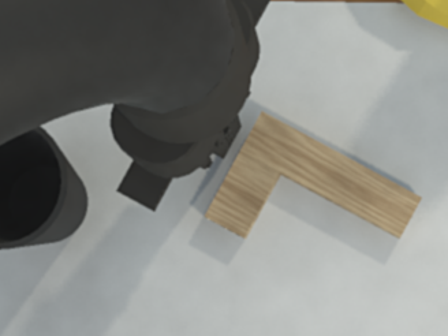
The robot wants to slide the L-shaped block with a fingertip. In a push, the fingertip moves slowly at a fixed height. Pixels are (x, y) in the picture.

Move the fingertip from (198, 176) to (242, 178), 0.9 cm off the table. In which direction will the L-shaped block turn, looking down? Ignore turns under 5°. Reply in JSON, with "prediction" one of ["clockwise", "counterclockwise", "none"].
{"prediction": "none"}
